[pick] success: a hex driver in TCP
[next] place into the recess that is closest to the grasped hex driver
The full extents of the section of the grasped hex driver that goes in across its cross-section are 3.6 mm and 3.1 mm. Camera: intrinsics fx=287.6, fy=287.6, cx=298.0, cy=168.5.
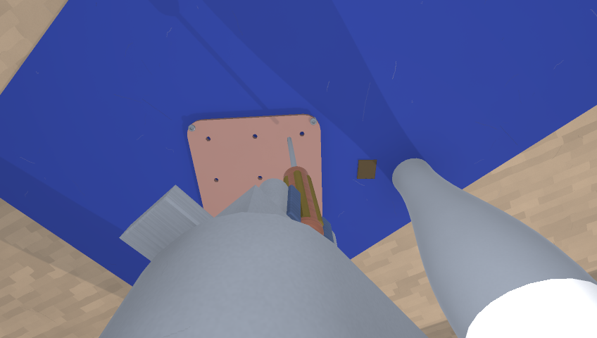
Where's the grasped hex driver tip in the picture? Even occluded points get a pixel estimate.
(289,138)
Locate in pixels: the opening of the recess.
(301,134)
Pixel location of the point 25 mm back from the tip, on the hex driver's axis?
(291,150)
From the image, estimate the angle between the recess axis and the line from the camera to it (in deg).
18
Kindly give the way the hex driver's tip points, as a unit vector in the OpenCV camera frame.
[-0.09, -0.43, 0.90]
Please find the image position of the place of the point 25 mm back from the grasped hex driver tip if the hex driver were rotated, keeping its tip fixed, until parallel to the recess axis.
(288,150)
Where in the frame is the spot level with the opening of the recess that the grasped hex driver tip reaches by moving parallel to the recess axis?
(289,135)
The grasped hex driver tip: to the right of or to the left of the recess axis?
left
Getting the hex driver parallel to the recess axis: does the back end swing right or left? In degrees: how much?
5° left
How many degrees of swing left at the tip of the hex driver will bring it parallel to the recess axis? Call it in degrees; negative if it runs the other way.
-5
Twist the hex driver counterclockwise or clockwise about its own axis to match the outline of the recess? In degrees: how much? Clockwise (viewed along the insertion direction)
Hard to tell from this view: somewhere between 27° clockwise and 28° counterclockwise. I'd look again from closer, or from another side.
